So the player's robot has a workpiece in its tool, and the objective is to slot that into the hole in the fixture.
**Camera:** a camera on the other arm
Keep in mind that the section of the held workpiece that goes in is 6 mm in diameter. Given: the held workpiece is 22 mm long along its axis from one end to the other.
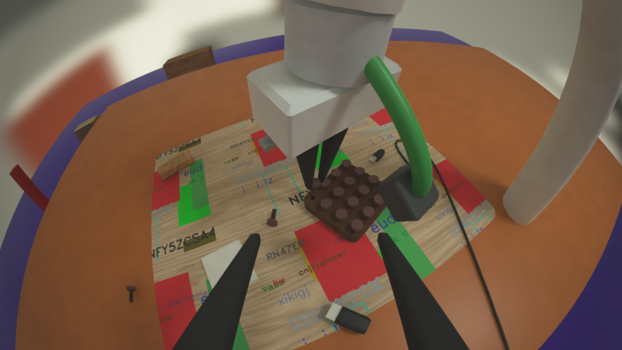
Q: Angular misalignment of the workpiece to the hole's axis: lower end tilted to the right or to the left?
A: Left
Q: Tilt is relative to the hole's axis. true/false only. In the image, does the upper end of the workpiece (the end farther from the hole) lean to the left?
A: false
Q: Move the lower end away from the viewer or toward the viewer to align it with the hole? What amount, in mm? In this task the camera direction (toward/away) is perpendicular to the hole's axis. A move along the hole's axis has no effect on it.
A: 2.9 mm toward
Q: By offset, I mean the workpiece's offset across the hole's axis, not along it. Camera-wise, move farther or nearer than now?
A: Nearer
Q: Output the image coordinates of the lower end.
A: (313, 193)
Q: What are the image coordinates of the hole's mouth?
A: (312, 197)
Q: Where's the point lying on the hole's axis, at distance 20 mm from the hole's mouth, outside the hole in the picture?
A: (312, 188)
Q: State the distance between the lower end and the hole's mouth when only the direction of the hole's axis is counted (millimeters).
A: 4.2
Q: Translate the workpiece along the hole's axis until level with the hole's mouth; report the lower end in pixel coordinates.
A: (313, 195)
